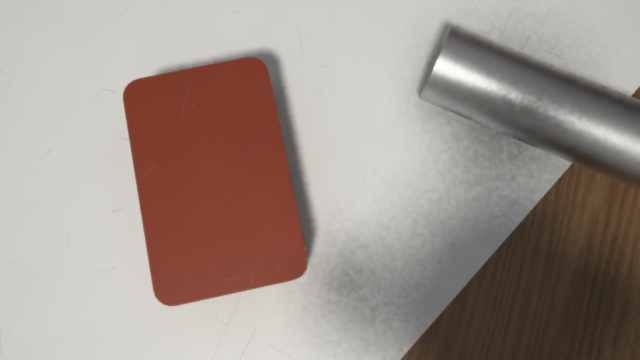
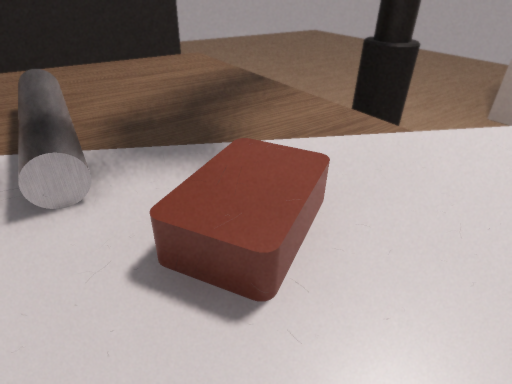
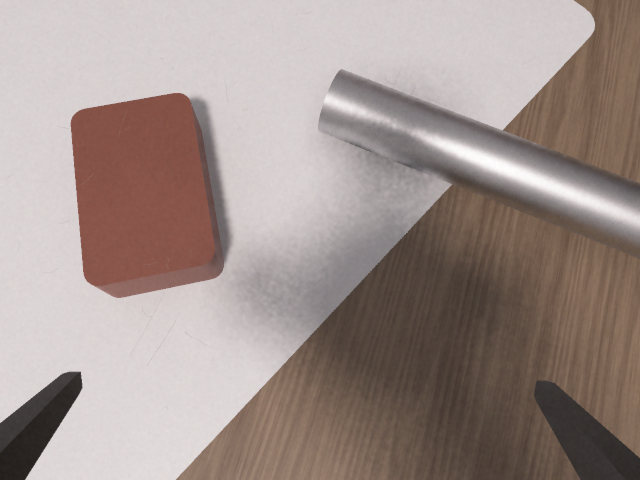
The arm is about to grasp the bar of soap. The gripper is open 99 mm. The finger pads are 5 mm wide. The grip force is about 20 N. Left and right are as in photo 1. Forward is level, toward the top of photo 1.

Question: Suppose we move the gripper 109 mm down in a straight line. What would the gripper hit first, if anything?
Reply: Nothing
